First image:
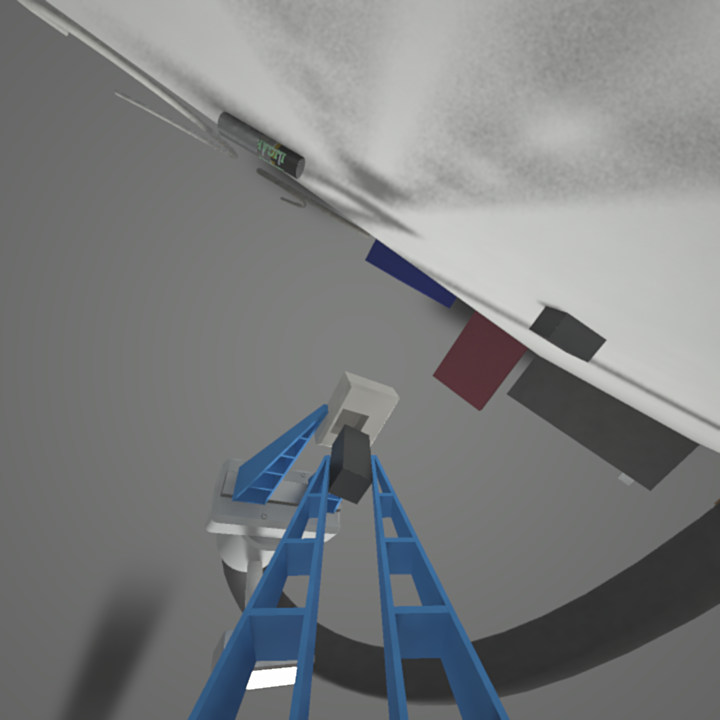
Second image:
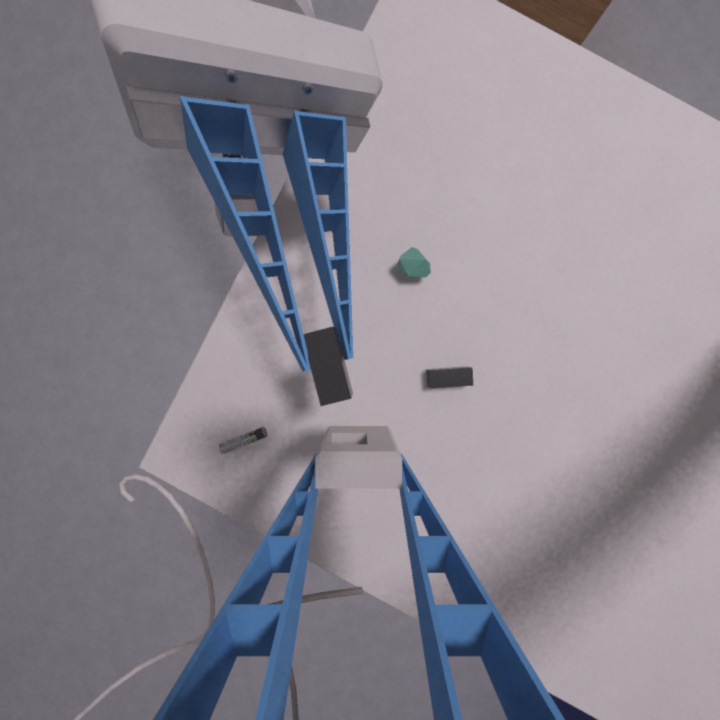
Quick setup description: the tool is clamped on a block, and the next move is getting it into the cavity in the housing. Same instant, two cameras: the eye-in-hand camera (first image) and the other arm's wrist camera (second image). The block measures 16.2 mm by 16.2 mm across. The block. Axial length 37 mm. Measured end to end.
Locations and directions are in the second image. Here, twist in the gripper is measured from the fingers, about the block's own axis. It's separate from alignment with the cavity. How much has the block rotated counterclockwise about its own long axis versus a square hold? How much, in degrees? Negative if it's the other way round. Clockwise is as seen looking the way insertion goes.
-28
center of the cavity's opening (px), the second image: (348, 438)
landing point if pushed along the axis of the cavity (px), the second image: (337, 437)
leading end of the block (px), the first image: (350, 439)
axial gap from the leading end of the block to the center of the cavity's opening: 20 mm
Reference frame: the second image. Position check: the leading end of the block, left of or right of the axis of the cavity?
left
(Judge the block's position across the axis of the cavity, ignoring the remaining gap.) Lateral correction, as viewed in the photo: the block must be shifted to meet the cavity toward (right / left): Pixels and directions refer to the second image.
Right
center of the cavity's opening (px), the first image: (349, 424)
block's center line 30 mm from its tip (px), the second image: (323, 344)
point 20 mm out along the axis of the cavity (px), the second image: (348, 400)
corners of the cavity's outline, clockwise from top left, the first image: (343, 408), (369, 416), (356, 439), (329, 432)
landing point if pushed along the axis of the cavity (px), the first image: (343, 419)
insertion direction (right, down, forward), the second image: [0.00, 1.00, 0.04]
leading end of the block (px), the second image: (337, 399)
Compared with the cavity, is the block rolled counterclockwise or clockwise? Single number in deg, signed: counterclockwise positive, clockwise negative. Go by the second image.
-2
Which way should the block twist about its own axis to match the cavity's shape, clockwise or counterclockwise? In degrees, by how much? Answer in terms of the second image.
counterclockwise, 2 degrees
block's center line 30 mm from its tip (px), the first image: (350, 475)
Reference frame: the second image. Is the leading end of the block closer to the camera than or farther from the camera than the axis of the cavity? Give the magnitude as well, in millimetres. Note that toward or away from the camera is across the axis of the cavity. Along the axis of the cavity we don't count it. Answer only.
farther, 3 mm
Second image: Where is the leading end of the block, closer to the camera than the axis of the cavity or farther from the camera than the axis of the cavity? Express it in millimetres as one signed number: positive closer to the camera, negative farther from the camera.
-3
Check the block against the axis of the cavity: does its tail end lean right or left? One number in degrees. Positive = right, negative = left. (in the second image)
-14
